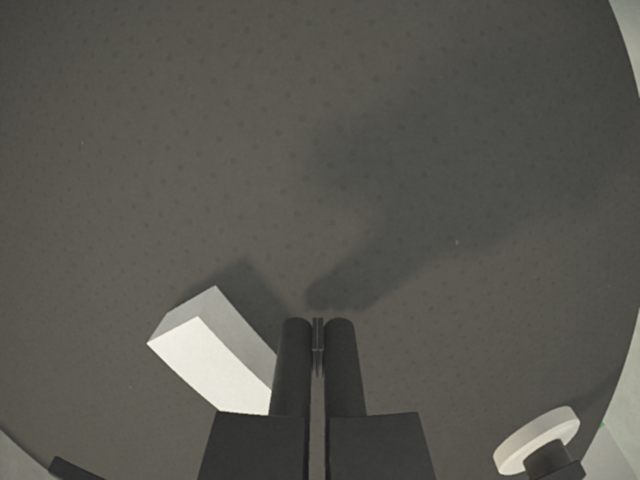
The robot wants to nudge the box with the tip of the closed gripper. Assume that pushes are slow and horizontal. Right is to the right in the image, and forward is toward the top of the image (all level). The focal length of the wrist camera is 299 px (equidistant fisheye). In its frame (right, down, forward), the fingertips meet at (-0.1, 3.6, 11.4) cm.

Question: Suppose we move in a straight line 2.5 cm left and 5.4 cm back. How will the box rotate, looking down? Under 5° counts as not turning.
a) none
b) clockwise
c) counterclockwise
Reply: b

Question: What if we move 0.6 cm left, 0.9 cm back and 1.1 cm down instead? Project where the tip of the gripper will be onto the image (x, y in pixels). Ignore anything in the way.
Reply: (304, 330)

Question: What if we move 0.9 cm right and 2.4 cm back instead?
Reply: (337, 370)

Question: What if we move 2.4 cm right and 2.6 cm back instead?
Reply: (371, 372)

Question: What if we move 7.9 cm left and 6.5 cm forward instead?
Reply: (105, 174)

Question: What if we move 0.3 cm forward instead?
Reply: (317, 325)
